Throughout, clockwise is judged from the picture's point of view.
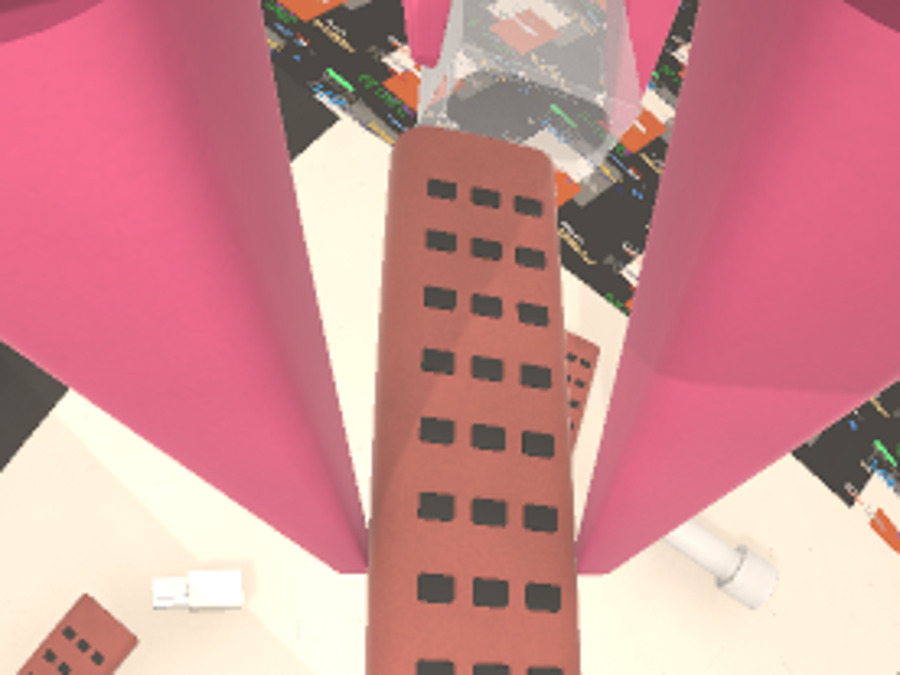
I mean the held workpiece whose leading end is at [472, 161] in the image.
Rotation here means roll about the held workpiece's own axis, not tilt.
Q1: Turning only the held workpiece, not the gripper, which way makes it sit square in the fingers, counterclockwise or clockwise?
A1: counterclockwise
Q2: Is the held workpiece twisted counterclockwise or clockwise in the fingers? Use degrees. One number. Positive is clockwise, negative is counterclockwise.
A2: 17
